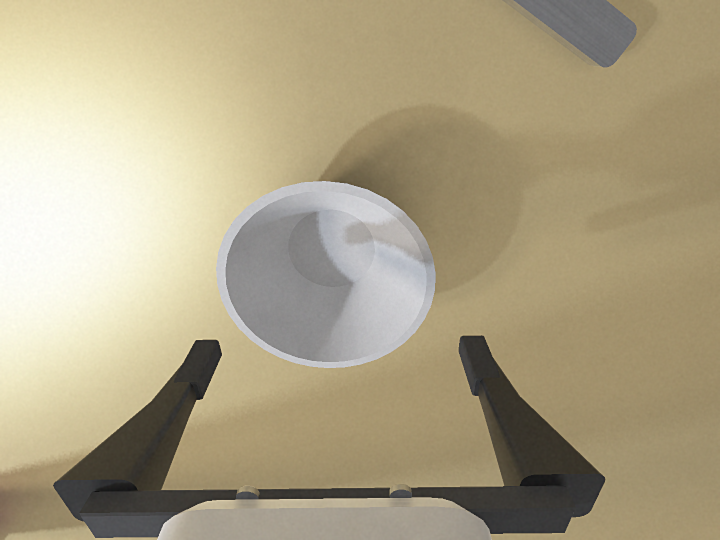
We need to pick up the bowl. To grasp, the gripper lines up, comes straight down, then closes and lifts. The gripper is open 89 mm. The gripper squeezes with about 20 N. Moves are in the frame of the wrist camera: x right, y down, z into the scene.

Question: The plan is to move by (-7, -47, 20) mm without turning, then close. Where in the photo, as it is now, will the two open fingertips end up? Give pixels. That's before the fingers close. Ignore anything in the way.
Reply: (221, 227) and (431, 223)

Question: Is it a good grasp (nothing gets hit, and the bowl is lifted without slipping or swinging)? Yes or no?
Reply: Yes

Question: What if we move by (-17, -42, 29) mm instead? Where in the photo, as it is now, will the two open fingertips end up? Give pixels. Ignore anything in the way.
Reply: (205, 240) and (404, 236)
